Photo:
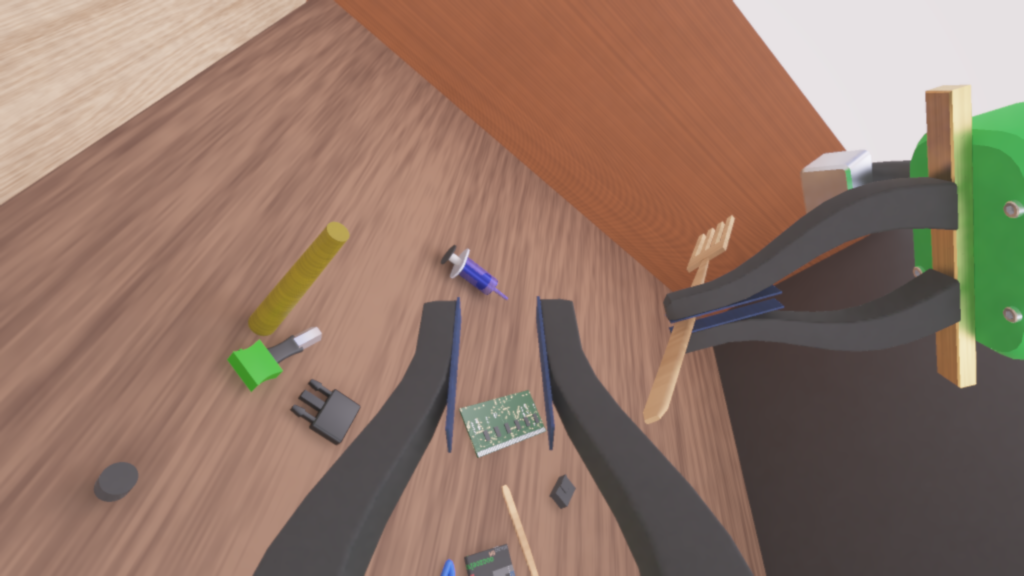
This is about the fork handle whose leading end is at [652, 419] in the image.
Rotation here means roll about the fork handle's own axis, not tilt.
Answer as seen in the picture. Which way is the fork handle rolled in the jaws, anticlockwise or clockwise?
anticlockwise
